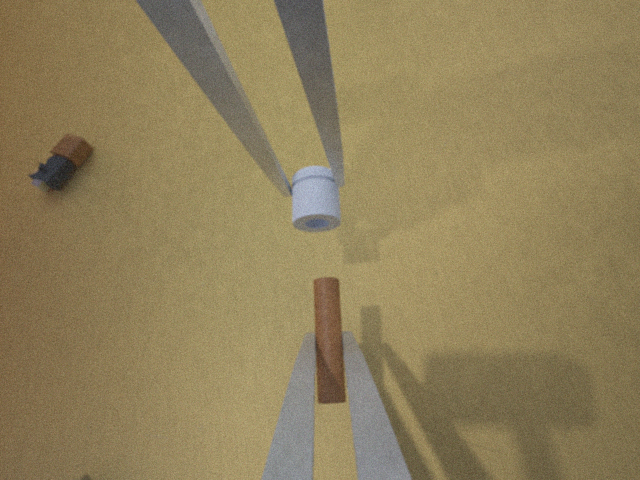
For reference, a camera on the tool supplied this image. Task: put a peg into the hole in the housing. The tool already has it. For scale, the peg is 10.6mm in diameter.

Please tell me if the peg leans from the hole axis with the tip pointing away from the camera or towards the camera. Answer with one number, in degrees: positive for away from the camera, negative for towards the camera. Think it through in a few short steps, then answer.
If it were straight, the peg would be seen about 77° from end-on
It's seen about 77° from end-on
Its back end leans 77 - 77 = 0°
So: 0
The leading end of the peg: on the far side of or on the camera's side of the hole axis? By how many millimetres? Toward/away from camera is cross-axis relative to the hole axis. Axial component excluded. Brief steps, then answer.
Tip at [326, 280], hole at [316, 223]
Gap along the axis ≈ 26.6 mm
Pushed straight in, it lands at [323, 220]
Its miss has a component of 3.0 px towards the camera
Scale that way ≈ 0.86 px/mm
Offset = 3.0 / 0.86 = 3.5 mm
So: camera's side, 3.5 mm
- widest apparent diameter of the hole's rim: 25 px
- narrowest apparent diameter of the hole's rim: 9 px
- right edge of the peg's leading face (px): [339, 279]
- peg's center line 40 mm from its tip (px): [330, 384]
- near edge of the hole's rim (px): [316, 219]
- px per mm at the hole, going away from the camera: 0.8
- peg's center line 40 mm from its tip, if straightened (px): [330, 384]
